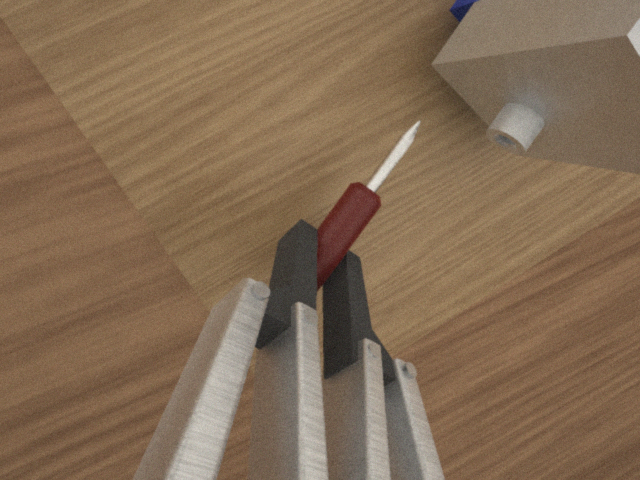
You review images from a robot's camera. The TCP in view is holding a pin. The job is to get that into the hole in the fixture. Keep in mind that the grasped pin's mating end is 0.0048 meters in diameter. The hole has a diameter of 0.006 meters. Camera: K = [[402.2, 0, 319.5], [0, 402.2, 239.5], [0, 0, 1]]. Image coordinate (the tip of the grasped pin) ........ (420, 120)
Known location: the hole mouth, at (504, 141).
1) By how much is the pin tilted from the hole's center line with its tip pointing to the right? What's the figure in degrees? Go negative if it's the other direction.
1
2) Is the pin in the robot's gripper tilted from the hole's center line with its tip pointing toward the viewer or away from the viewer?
toward
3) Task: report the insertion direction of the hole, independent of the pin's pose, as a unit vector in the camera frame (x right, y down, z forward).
[0.57, -0.82, -0.08]
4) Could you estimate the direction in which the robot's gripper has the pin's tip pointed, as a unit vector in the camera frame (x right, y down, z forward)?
[0.58, -0.80, -0.12]
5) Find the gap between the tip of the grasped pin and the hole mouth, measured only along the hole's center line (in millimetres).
10.4 mm
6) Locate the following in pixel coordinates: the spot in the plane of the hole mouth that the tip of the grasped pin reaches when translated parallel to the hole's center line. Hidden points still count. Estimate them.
(438, 94)
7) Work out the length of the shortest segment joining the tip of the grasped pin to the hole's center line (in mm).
26.9 mm
